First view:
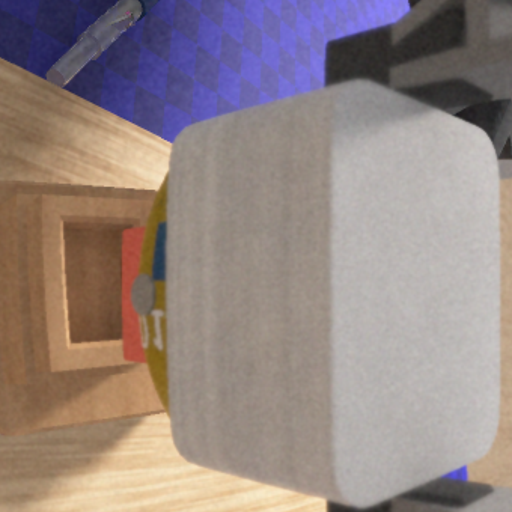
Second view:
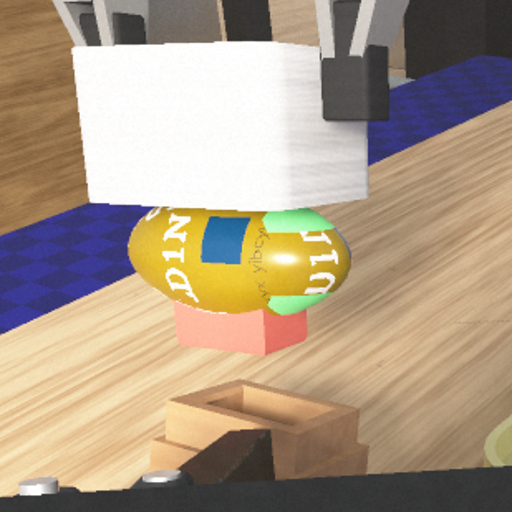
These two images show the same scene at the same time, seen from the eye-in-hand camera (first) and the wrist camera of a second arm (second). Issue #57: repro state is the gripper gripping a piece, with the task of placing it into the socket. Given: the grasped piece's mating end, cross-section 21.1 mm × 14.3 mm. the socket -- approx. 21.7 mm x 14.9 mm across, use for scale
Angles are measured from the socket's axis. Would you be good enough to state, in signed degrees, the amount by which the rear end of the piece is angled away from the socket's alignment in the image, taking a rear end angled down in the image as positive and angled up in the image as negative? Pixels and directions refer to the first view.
+6°
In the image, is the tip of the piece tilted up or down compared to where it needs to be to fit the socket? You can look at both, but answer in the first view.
up
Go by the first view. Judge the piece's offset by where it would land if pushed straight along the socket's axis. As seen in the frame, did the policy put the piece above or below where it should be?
Below
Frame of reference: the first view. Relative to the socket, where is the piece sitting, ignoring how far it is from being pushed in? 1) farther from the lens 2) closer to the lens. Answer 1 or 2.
1
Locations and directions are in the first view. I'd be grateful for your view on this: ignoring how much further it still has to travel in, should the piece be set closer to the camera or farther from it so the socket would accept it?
closer
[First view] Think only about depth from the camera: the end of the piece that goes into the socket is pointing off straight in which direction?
Toward the camera
